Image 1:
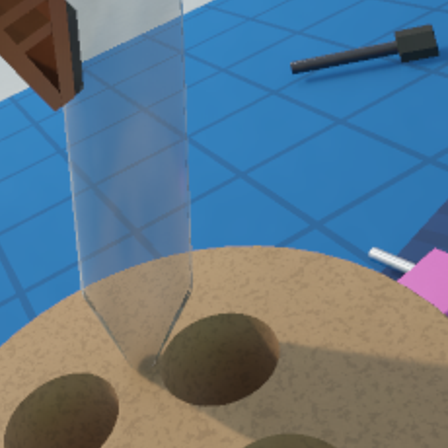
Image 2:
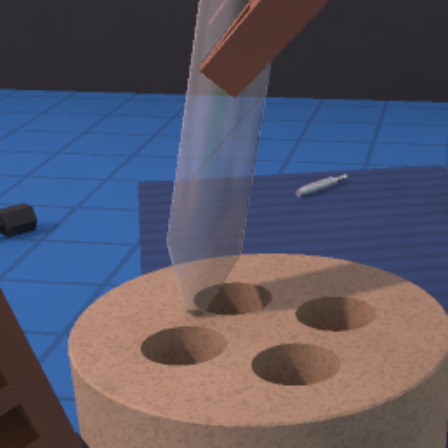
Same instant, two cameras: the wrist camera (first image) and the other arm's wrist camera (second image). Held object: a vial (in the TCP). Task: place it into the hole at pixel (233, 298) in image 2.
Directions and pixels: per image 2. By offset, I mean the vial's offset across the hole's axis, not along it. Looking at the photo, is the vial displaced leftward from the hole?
Yes
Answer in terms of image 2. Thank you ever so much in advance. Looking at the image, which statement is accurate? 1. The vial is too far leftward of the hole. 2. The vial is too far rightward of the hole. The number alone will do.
1
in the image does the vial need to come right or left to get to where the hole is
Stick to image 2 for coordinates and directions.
right
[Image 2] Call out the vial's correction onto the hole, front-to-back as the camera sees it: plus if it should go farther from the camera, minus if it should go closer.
+11.6 mm
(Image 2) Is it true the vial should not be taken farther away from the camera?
No
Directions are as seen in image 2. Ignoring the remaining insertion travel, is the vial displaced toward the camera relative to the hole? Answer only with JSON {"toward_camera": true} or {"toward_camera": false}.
{"toward_camera": true}
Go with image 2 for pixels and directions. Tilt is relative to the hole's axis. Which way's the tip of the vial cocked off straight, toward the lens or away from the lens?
Toward
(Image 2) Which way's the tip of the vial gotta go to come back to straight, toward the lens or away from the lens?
Away
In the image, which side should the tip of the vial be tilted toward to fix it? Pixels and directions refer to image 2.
Right
